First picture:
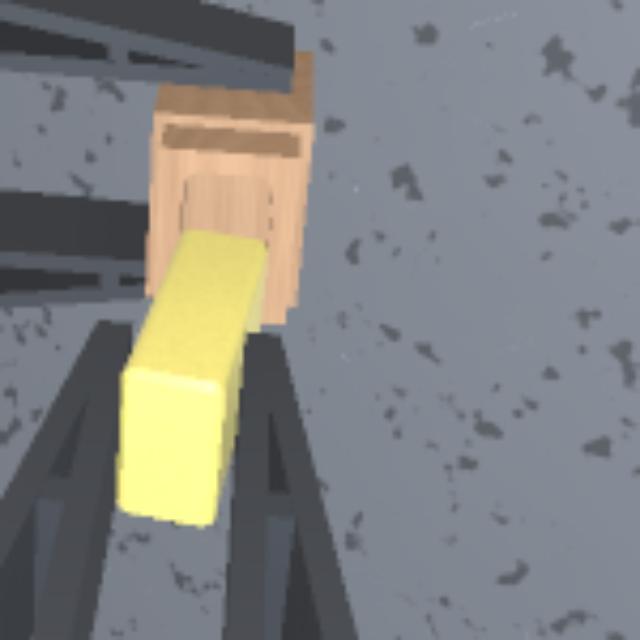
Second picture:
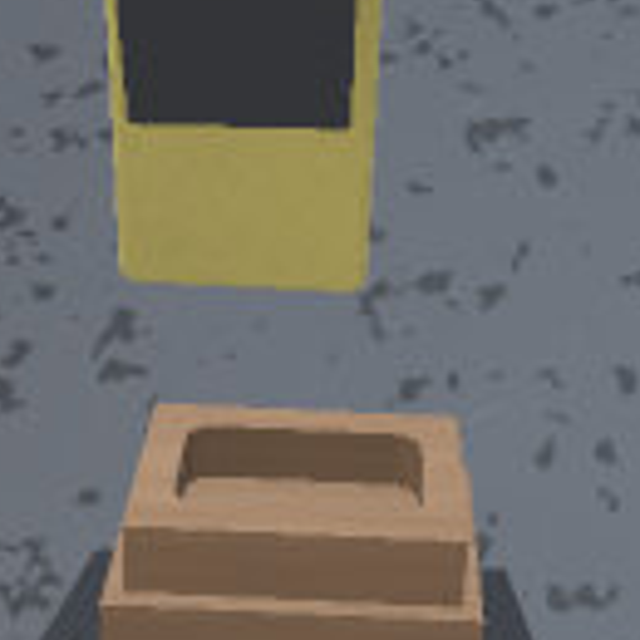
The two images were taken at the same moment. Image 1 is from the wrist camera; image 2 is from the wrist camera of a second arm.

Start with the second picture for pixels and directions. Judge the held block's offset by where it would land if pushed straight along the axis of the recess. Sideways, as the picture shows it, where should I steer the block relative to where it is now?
Further right

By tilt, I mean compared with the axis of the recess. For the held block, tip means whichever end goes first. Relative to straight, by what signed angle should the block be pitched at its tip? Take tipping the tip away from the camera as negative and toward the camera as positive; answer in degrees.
+8°

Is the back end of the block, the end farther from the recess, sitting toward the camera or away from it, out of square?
Toward the camera
